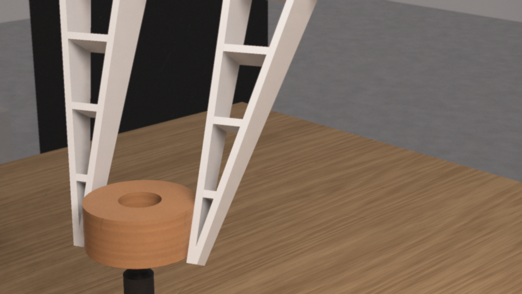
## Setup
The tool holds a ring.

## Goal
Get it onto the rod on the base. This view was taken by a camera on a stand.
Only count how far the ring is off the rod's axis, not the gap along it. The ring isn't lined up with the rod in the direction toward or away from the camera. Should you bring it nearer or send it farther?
Farther
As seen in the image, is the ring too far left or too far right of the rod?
Too far right
